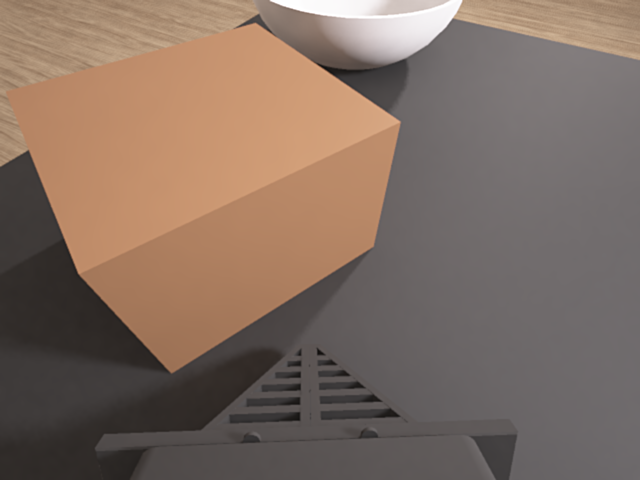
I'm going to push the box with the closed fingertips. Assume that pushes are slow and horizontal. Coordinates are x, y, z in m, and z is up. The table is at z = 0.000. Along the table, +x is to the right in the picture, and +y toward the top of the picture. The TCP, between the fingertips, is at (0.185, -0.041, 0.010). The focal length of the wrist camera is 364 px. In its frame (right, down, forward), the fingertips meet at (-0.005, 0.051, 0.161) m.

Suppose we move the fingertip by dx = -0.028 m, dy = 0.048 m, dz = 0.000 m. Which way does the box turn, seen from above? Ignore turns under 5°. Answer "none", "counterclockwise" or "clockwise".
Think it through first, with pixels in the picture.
The push goes from (309, 356) to (257, 265).
In the picture, it goes mostly up.
The center of mass is at (217, 180). Projected to the push's height, it's at (229, 222).
The push's line passes through the center of mass.
Pushing up, through the center of mass, slides it with almost no turn.
Answer: none

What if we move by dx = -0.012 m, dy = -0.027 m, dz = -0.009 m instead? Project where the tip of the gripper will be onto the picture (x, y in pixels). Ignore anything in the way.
(278, 429)

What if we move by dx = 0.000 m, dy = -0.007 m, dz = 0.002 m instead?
(308, 370)

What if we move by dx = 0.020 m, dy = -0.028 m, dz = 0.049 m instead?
(375, 390)
